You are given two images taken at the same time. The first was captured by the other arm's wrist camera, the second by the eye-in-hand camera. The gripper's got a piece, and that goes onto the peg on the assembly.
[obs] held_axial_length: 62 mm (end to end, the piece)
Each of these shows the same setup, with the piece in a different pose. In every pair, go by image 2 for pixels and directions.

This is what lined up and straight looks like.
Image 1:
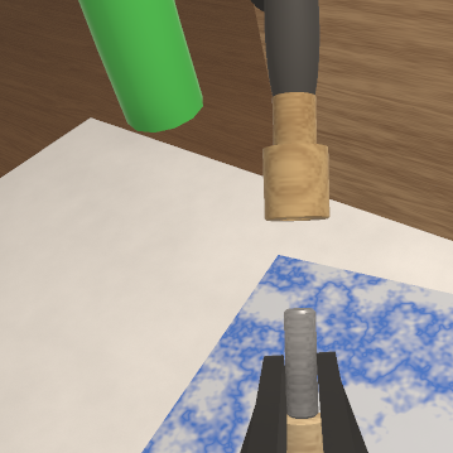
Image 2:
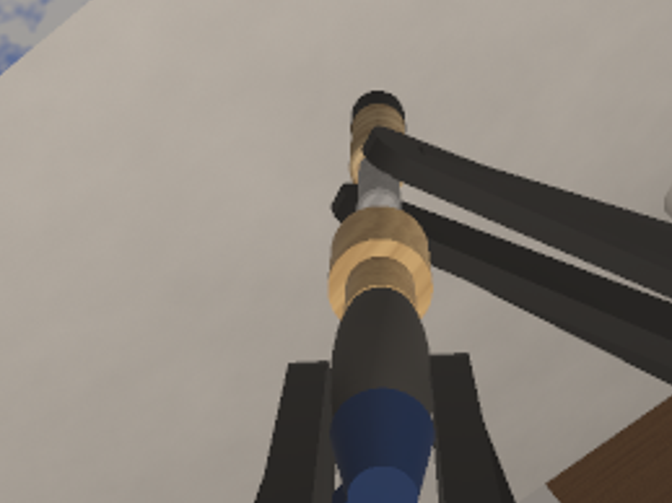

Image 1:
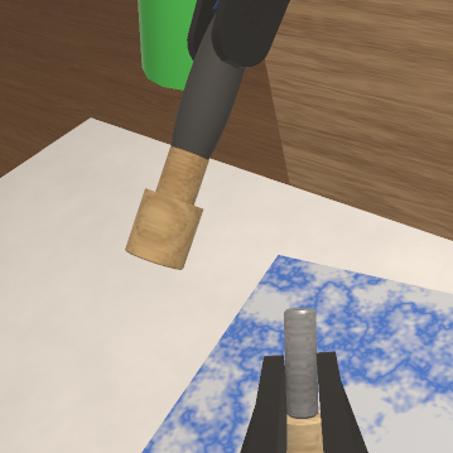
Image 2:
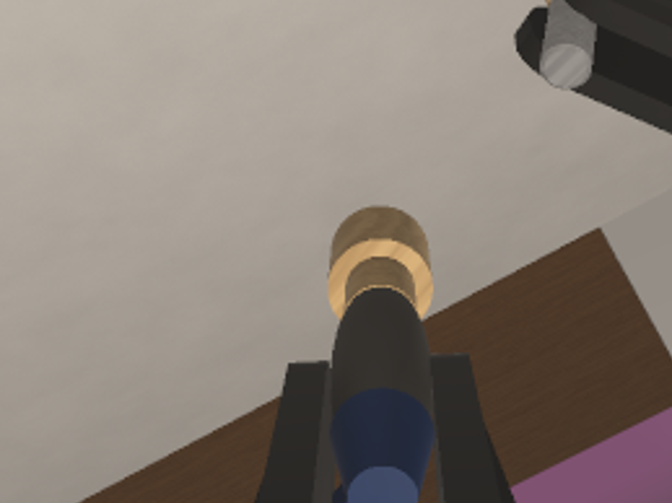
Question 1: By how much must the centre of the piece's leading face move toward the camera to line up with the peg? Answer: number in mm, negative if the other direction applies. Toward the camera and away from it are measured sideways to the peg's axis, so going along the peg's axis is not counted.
+25.7
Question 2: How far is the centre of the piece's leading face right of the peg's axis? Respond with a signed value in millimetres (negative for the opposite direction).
-17.5
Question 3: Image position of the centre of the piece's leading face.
(379, 251)
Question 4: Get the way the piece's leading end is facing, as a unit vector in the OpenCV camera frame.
[0.01, -0.36, 0.93]

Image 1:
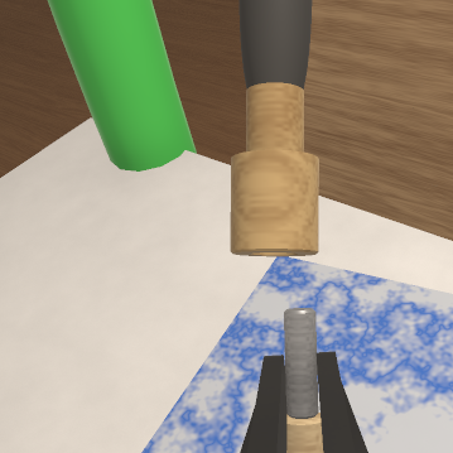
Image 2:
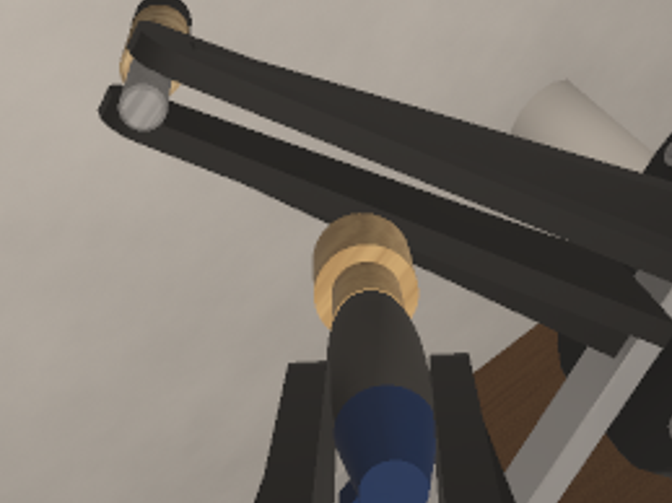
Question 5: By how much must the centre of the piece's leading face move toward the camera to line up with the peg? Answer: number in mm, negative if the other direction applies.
+18.0
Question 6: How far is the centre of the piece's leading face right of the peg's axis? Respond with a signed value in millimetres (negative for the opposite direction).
+27.2
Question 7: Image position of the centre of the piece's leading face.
(361, 259)
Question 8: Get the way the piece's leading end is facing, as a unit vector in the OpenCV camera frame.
[-0.04, -0.33, 0.94]

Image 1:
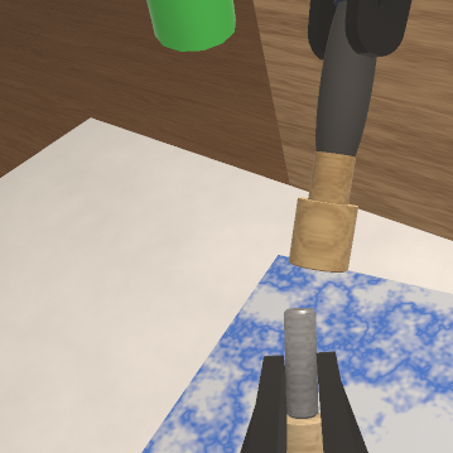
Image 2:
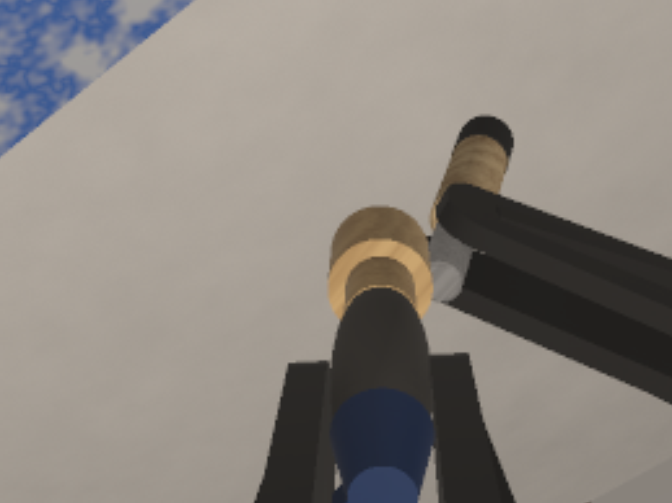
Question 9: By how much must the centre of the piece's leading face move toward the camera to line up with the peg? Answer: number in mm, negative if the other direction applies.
-5.4
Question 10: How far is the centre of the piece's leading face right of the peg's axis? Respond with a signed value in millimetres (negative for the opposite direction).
-8.8
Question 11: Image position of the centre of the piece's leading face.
(379, 251)
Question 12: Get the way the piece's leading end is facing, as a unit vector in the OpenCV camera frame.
[0.01, -0.36, 0.93]
